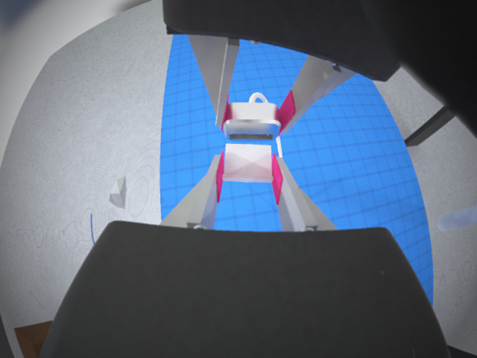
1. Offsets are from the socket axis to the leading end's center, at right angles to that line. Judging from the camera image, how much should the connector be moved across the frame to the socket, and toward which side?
2.3 mm toward the right

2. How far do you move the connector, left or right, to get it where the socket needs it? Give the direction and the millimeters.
2.3 mm right

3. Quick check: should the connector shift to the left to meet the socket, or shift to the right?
It should shift to the right.
